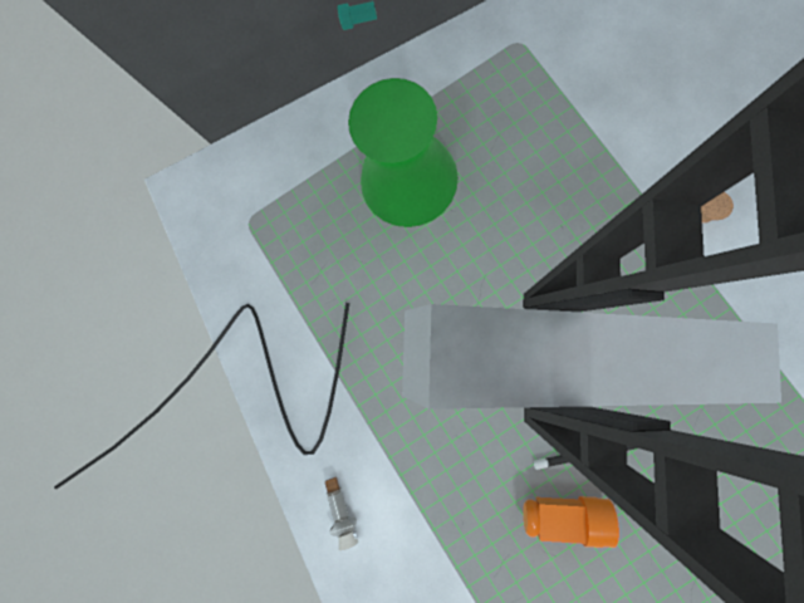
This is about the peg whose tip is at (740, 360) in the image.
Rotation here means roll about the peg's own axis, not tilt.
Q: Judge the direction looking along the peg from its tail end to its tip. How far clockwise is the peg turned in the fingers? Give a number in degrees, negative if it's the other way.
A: 2
